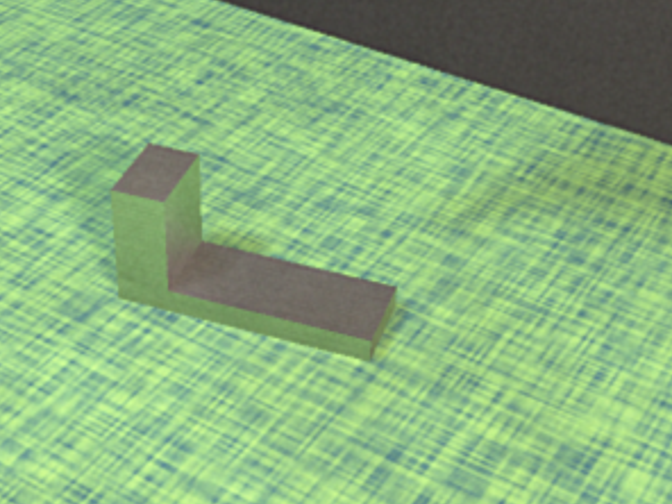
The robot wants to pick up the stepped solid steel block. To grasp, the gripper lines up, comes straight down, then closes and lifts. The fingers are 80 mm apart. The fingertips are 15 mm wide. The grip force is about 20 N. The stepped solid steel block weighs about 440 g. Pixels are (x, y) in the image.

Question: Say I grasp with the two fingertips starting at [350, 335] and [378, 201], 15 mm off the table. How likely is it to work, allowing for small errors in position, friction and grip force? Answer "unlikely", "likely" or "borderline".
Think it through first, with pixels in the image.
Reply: Way in: clear.
Between the pads: nothing. They close 6 mm short of it.
Answer: unlikely
